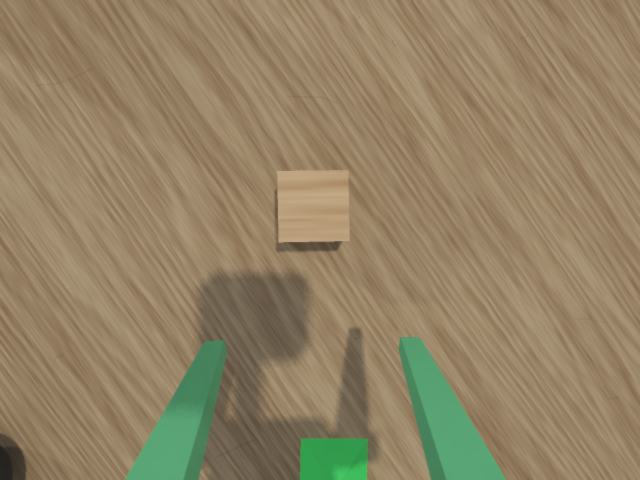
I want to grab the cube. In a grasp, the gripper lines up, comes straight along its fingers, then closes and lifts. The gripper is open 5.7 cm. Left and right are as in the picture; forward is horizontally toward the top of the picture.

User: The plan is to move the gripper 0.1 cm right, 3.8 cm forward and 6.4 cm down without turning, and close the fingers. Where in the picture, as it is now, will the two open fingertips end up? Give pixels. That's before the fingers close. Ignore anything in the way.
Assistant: [256, 231] and [370, 229]

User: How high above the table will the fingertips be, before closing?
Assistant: 1.3 cm

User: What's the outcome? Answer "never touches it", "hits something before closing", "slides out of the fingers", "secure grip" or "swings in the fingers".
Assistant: secure grip
